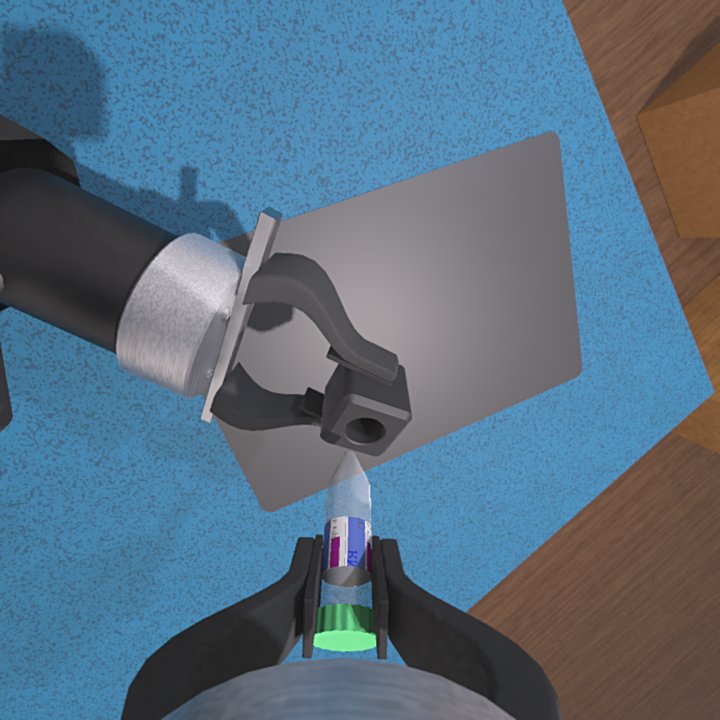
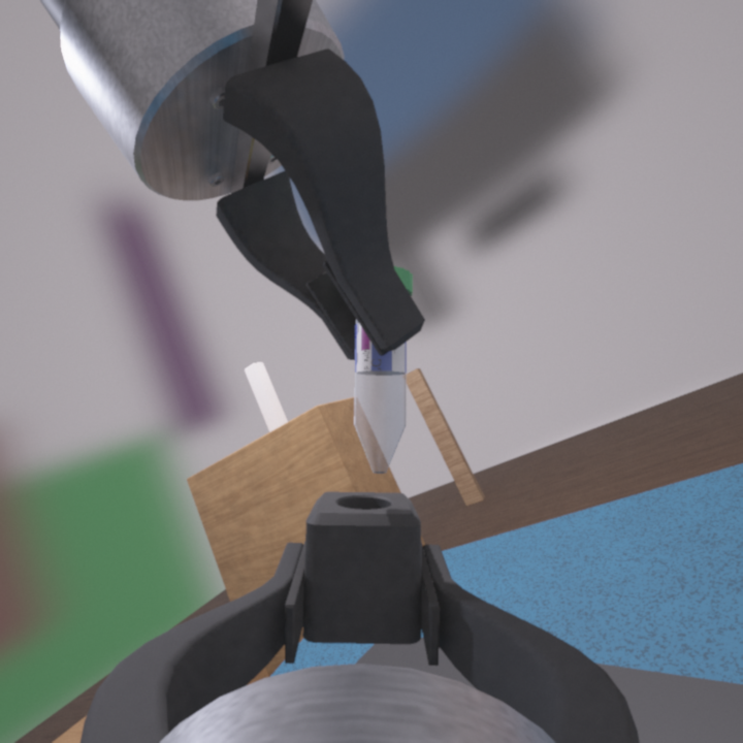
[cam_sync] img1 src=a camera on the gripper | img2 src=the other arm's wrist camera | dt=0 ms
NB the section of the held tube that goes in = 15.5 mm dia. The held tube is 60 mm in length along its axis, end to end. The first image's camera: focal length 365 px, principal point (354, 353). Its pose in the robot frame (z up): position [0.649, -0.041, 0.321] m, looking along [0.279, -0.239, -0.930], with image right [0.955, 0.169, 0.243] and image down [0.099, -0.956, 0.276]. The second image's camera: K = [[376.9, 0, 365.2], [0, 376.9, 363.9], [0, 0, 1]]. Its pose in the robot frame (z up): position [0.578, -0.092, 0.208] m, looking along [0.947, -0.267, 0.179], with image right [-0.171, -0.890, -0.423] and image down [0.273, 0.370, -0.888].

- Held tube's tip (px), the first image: (349, 454)
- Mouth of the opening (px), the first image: (364, 431)
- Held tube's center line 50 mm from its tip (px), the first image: (346, 599)
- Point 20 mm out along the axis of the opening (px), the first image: (365, 474)
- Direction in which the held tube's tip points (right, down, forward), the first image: [0.01, -0.62, 0.78]
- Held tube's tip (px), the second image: (379, 472)
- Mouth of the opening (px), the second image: (364, 501)
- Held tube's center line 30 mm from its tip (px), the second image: (380, 371)
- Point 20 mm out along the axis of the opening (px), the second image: (365, 435)
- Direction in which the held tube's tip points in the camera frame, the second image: [-0.01, 0.99, -0.11]
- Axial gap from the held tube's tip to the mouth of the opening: 10 mm
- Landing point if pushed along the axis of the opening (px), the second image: (379, 506)
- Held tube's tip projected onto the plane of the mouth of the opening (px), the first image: (349, 434)

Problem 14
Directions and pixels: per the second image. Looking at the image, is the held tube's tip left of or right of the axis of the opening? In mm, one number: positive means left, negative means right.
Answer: -4

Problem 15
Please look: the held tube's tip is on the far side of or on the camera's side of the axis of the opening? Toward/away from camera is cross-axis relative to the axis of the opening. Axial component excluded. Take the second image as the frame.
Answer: Camera's side

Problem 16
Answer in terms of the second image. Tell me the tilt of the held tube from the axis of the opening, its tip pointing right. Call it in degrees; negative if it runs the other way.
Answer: 0
